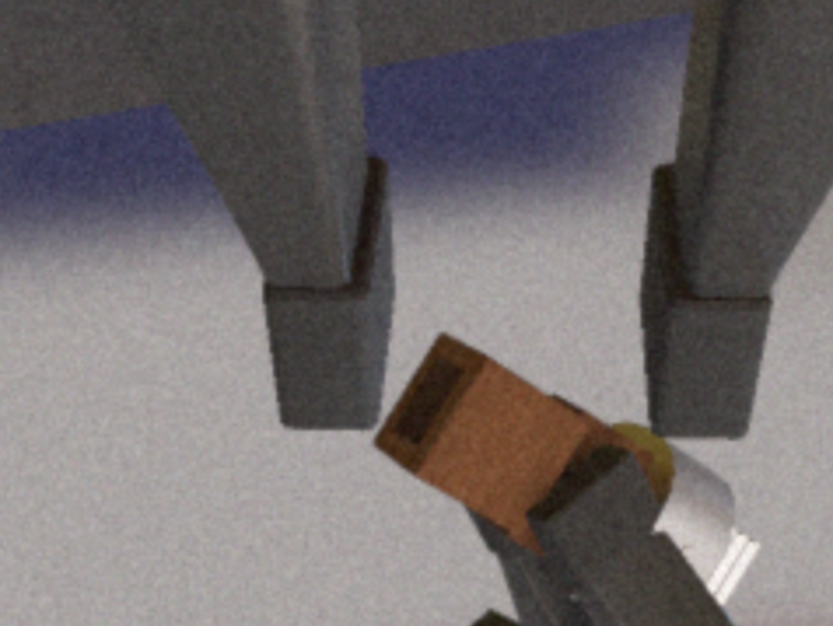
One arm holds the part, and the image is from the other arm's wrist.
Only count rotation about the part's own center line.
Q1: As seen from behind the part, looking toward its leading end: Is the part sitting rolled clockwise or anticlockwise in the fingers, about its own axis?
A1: anticlockwise
